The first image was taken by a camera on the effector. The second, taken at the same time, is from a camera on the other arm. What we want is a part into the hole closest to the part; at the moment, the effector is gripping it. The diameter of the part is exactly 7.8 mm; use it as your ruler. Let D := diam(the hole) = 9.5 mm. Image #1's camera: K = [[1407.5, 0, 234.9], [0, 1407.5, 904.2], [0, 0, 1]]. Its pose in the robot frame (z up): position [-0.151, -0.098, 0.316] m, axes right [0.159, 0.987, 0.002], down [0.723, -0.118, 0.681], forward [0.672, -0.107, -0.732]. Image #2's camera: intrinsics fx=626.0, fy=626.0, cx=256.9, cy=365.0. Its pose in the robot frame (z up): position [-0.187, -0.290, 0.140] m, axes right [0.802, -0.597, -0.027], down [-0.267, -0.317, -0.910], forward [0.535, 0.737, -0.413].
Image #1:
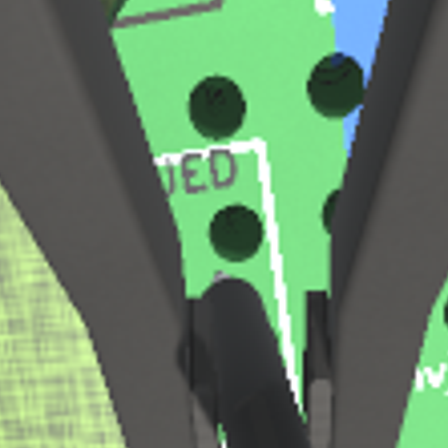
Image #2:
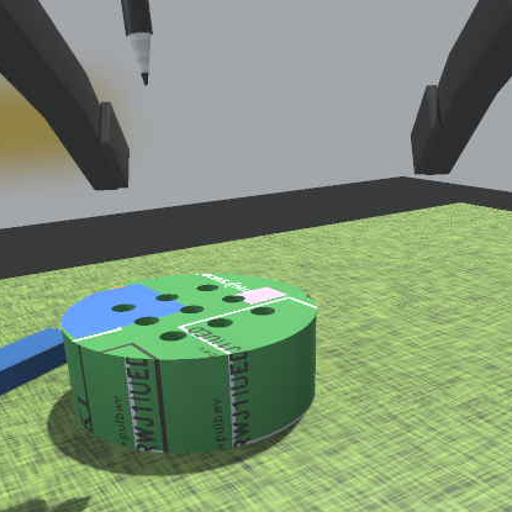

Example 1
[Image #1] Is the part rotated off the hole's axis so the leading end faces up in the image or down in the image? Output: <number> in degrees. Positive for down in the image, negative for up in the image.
1

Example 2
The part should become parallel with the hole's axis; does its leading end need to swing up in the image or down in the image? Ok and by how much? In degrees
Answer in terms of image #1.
up, 1 degree

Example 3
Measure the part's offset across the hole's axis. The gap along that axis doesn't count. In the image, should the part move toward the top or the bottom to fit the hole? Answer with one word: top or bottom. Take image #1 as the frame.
bottom

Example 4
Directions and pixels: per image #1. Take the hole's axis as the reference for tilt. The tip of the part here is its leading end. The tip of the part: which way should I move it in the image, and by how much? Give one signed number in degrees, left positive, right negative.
-6°

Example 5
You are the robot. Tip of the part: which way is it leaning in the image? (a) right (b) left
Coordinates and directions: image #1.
b
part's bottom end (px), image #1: (219, 273)
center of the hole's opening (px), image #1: (216, 108)
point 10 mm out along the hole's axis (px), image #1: (216, 125)
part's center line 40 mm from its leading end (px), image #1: (257, 407)
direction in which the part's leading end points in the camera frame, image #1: [-0.10, -0.67, 0.74]
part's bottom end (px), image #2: (146, 85)
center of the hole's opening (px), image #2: (173, 335)
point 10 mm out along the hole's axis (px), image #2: (170, 308)
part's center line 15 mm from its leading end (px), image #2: (138, 28)
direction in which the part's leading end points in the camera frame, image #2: [0.09, 0.94, 0.34]
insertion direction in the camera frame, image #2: [0.03, 0.91, 0.41]
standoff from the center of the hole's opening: 79 mm
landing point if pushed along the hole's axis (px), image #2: (169, 335)
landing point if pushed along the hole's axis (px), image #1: (222, 100)

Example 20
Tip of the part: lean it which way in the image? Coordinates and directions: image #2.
Left

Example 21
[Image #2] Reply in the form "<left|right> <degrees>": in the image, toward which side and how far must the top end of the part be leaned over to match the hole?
right 3
